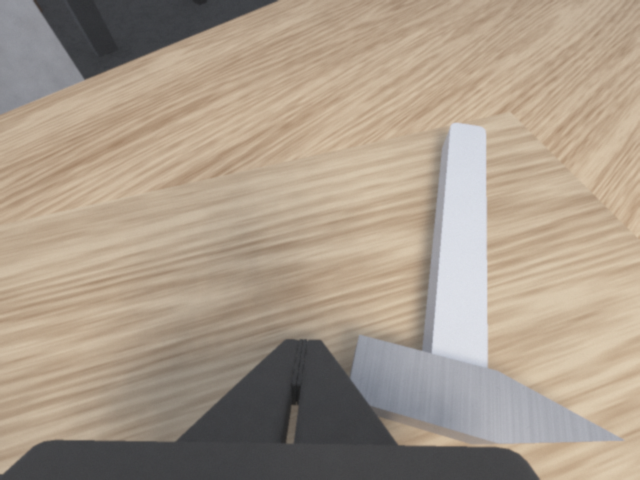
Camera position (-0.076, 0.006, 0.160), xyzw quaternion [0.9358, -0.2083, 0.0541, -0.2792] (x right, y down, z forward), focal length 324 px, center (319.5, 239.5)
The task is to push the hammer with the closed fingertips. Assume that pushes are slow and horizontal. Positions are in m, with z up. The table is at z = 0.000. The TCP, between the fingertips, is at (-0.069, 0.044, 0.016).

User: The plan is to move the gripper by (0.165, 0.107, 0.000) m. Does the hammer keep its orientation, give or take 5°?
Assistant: Yes.

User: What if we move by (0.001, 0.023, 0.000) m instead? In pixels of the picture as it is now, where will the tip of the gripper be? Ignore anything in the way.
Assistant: (285, 301)

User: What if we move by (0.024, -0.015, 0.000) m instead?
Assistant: (367, 354)
